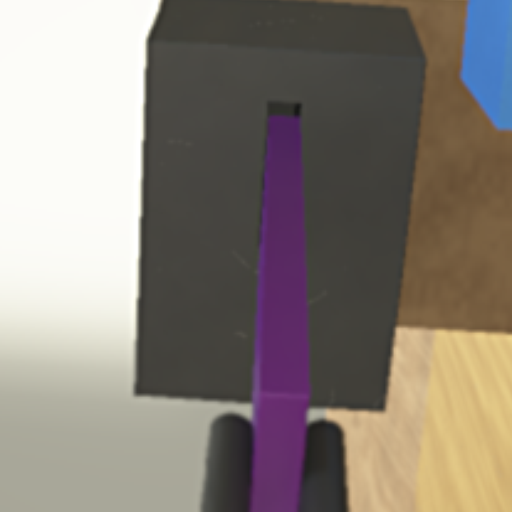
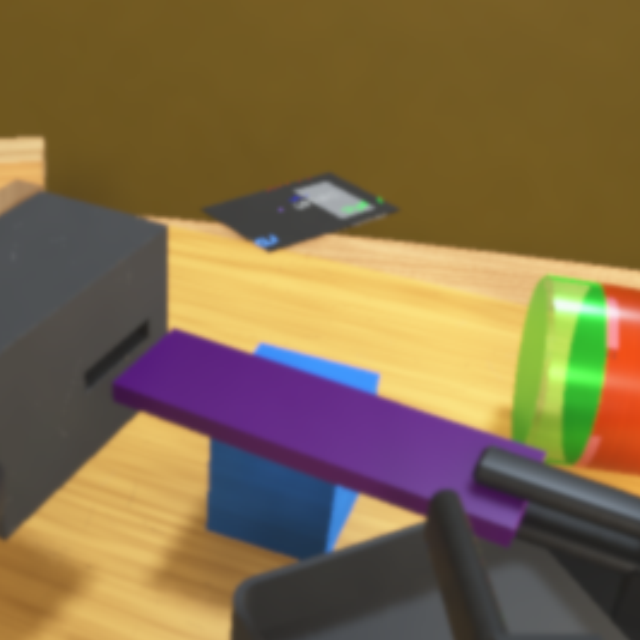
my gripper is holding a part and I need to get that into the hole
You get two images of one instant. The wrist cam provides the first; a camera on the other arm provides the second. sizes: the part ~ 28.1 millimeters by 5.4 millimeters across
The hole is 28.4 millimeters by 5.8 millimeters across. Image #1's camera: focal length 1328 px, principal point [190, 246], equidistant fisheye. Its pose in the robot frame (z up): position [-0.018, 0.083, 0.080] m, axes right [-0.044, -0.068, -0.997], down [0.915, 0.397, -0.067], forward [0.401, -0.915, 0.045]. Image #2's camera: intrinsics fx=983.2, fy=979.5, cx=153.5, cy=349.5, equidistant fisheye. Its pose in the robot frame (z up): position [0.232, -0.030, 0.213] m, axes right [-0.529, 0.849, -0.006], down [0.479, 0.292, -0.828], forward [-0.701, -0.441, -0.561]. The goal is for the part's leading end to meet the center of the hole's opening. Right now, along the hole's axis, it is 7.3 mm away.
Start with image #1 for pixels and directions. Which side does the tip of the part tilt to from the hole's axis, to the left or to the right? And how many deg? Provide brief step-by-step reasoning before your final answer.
Tip at [279, 190]
50 mm back along its center line: [277, 315]
If it were straight, that would be at [277, 315]
The difference has a component of 0.9 px to the right
At about 7.0 px/mm, that's 0.9 / 7.0 = 0.1 mm
Its back end leans asin(0.1 / 50) = 0° that way
Answer: 0 degrees
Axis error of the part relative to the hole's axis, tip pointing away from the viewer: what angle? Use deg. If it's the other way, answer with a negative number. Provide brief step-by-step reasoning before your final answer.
If it were straight, the part would be seen about 21° from end-on
It's seen about 21° from end-on
Its back end leans 21 - 21 = 0°
Answer: 0
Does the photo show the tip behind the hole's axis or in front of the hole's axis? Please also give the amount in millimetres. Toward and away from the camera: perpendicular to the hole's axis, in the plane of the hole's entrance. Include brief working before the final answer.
Image #1: tip at [279, 190], hole at [279, 177]
Image #2: tip at [143, 362], hole at [118, 354]
Let g be the gap along the axis, d the offset away from image #1's camera, and s the offset to the right in image #1
s ≈ -0.1 mm
In image #1 it looks 2.4 mm out along the axis: 0.35 g + 0.94 d = 2.4
In image #2 it looks 6.5 mm out along the axis: 0.88 g - 0.34 d + 0.32 s = 6.5
Solving: g = 7.4 mm, d = -0.2 mm
Answer: 0.2 mm in front
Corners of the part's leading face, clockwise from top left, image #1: [269, 114], [300, 116], [288, 263], [258, 261]
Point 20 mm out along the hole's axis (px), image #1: [279, 218]
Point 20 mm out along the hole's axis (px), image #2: [188, 378]
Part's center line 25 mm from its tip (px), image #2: [233, 394]
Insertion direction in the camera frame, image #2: [-0.85, -0.29, 0.44]
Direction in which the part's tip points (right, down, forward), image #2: [-0.85, -0.29, 0.44]
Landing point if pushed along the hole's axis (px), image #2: [118, 354]
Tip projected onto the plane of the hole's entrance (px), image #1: [279, 176]
